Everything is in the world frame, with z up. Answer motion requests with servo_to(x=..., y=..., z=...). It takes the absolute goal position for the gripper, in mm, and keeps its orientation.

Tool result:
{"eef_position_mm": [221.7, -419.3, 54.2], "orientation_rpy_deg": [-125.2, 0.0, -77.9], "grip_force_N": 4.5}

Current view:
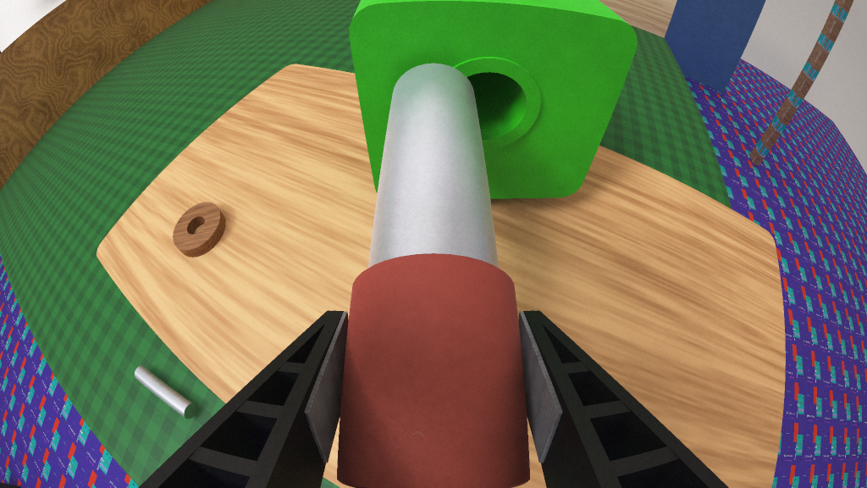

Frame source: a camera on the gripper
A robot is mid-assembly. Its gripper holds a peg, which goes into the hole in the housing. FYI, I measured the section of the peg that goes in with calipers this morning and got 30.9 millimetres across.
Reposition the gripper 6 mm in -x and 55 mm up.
servo_to(x=215.7, y=-419.3, z=109.2)
